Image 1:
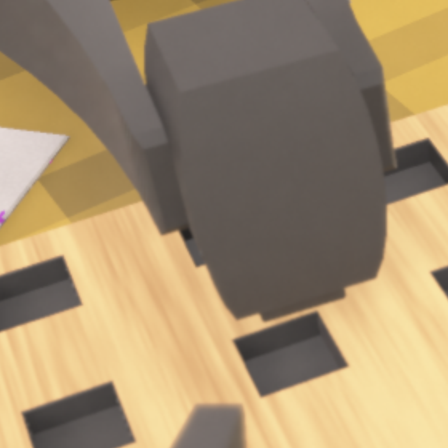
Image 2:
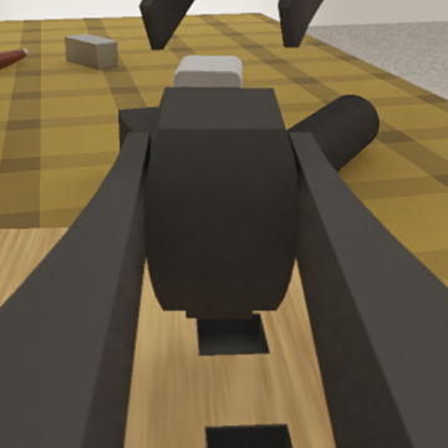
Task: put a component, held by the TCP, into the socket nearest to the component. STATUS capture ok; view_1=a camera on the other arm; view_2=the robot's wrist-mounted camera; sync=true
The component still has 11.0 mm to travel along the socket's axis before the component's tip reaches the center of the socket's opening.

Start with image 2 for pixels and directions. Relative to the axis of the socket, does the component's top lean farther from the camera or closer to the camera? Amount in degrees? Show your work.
If it were straight, the component would be seen about 58° from end-on
It's seen about 53° from end-on
Its top leans 58 - 53 = 5° closer to the camera, so its tip points farther from the camera
=> 5° closer
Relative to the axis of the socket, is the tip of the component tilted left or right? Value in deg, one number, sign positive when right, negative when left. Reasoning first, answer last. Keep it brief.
Tip at [218, 298]
30 mm back along its center line: [219, 177]
If it were straight, that would be at [219, 172]
The difference has a component of 0.4 px right
At about 4.88 px/mm, that's 0.4 / 4.88 = 0.1 mm
Its top leans asin(0.1 / 30) = 0° that way
=> 0
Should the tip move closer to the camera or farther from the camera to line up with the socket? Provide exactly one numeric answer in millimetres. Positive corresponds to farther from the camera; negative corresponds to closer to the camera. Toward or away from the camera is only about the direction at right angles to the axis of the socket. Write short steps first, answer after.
Image 2: tip at [218, 298], socket at [231, 333]
Image 1: tip at [293, 287], socket at [289, 352]
Let g be the gap along the axis, d the offset away from image 2's camera, and s the offset to the right in image 2
s ≈ -3.1 mm
In image 2 it looks 7.2 mm out along the axis: 0.82 g + 0.57 d + 0.01 s = 7.2
In image 1 it looks 10.3 mm out along the axis: 0.73 g - 0.68 d - 0.07 s = 10.3
Solving: g = 11.0 mm, d = -3.1 mm
=> 3.1
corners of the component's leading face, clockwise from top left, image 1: [244, 277], [320, 254], [344, 298], [264, 322]
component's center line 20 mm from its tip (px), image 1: [271, 185]
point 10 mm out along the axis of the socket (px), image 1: [280, 308]
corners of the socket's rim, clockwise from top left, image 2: [196, 315], [259, 313], [268, 352], [200, 355]
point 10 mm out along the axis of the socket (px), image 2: [231, 295]
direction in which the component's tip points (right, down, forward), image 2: [0.00, 0.92, 0.39]
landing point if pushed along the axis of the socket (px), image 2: [217, 341]
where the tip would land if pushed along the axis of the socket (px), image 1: [302, 336]
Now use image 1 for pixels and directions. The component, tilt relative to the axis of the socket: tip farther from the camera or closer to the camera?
closer
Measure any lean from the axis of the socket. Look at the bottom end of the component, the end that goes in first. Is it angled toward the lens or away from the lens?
toward
